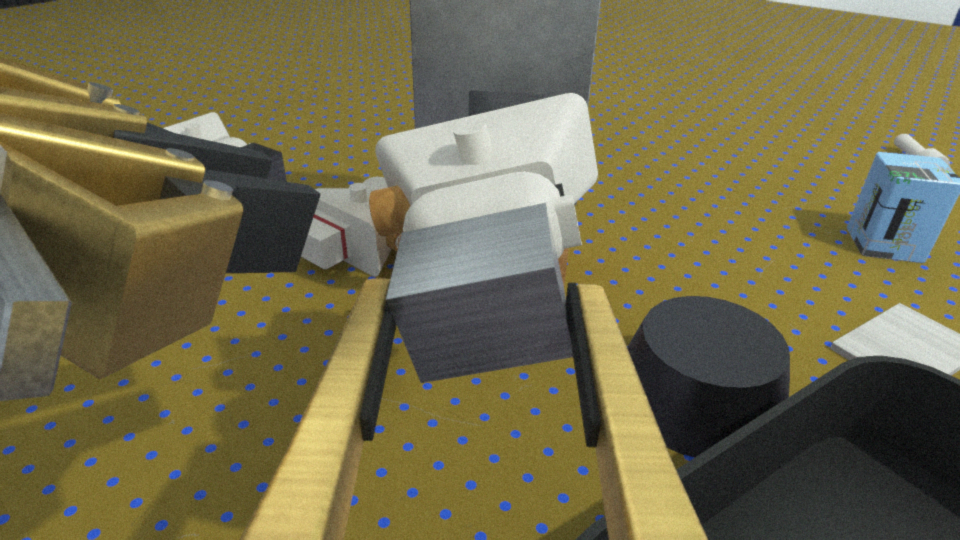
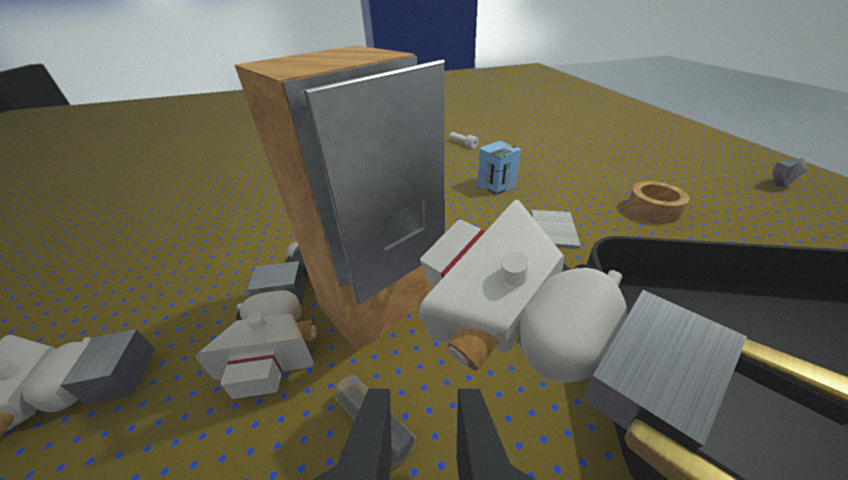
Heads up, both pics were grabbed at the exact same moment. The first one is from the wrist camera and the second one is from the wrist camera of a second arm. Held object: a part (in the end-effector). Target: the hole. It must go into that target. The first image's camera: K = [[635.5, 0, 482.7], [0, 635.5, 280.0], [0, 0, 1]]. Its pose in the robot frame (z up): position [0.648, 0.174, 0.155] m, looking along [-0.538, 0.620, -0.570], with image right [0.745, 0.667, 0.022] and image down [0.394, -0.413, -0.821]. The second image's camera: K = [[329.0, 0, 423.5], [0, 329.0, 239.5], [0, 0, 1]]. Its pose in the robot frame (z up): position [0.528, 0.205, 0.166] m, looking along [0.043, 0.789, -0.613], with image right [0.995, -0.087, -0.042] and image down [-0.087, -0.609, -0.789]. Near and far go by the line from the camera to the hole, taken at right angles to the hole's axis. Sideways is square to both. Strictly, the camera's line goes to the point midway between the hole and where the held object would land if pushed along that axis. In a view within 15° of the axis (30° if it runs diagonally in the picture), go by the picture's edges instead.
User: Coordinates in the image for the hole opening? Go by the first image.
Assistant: [506, 117]
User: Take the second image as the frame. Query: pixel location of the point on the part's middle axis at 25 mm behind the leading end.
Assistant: [500, 282]
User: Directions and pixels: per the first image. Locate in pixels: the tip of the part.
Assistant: [488, 139]
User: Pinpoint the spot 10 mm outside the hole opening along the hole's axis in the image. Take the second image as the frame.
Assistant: [419, 234]
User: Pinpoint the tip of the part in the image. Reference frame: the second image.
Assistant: [443, 250]
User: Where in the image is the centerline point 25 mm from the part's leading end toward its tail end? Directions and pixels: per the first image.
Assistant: [487, 180]
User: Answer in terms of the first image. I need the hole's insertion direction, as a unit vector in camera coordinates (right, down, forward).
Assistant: [0.09, -0.57, 0.82]
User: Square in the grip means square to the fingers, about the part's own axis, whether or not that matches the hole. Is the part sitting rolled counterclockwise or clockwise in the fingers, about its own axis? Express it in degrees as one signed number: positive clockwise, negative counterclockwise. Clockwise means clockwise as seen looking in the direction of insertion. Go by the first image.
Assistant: -15
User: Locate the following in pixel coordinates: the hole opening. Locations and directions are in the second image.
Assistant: [404, 224]
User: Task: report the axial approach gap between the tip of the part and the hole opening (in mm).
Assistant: 27.5
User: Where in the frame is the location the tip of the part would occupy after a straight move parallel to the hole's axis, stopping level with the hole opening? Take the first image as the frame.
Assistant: [495, 105]
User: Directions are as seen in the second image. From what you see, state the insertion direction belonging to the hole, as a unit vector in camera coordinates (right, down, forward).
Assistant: [-0.67, -0.43, 0.60]
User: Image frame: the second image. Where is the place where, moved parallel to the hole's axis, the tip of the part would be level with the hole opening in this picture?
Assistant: [397, 221]
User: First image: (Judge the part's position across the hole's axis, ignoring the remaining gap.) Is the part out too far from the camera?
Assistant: No
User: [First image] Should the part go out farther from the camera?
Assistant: Yes
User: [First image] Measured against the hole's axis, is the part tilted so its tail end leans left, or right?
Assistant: right
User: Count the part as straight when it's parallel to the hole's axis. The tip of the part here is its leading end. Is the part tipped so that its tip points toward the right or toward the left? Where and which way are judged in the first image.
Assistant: Its tip points toward the left.
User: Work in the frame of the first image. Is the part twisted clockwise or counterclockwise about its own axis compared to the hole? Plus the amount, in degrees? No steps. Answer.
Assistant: 15 deg counterclockwise
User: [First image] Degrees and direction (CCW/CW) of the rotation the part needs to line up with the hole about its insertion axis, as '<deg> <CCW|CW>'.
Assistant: 15 CW
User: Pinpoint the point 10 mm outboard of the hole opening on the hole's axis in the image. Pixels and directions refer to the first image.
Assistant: [504, 129]
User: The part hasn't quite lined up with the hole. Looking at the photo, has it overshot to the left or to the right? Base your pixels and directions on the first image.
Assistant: It has overshot to the left.
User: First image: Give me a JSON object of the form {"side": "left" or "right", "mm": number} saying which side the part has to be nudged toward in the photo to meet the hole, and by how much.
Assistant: {"side": "right", "mm": 4.1}
